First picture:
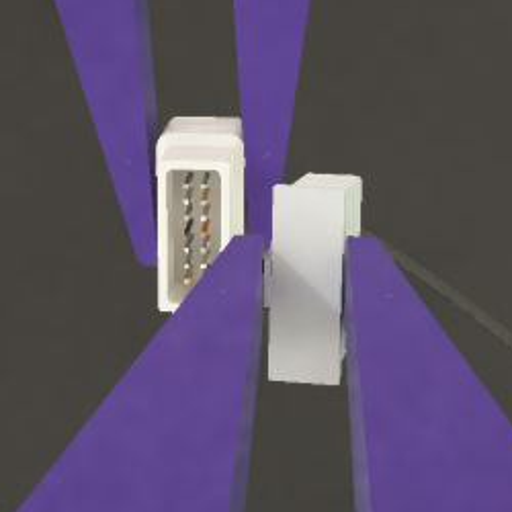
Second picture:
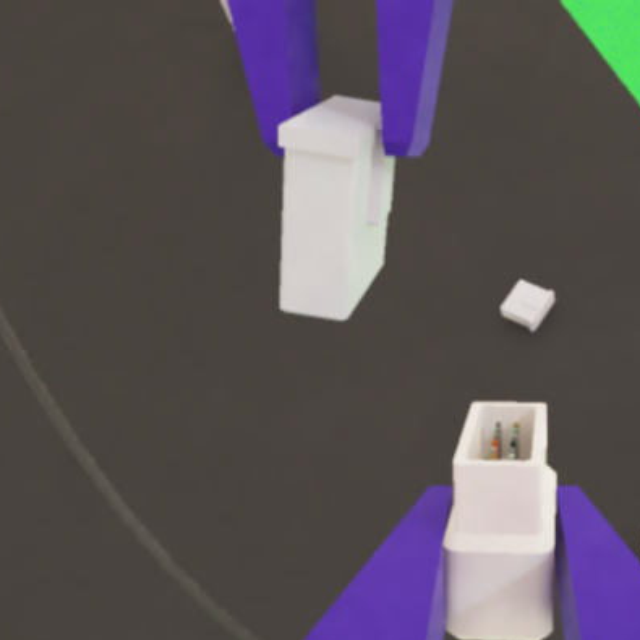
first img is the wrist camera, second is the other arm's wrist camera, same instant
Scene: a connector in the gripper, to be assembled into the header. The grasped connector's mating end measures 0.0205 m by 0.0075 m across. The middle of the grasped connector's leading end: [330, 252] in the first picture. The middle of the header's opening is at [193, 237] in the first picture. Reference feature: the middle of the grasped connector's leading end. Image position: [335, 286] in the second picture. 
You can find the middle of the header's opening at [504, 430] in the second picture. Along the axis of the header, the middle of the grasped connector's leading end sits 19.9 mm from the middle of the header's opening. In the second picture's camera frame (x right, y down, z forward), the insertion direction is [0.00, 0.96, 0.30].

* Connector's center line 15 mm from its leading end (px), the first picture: [312, 276]
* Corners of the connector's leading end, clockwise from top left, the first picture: [304, 172], [362, 175], [356, 332], [299, 328]
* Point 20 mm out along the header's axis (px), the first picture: [177, 288]
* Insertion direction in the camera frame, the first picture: [-0.01, -0.23, 0.97]
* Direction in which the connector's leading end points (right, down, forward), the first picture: [0.14, -0.07, 0.99]
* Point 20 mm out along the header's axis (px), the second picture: [503, 279]
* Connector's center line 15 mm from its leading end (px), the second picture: [343, 160]
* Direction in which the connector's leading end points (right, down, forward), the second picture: [-0.14, 0.88, 0.44]
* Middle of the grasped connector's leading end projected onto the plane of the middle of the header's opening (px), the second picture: [345, 441]
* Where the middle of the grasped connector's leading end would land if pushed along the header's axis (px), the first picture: [328, 206]
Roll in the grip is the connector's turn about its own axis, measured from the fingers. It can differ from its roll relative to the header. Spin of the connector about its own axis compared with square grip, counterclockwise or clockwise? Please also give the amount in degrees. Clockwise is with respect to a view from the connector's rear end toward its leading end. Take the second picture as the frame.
1° clockwise
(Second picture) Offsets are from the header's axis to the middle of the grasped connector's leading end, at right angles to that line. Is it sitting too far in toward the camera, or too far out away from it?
Too far in toward the camera
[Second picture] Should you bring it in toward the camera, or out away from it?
Out away from it
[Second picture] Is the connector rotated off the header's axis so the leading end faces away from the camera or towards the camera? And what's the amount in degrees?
10° away
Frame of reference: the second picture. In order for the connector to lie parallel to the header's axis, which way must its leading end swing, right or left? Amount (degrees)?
8° right
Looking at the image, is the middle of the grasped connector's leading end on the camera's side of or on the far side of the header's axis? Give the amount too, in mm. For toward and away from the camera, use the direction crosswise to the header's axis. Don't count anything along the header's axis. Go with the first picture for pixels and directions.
7.7 mm to the camera's side
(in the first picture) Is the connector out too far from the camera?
No
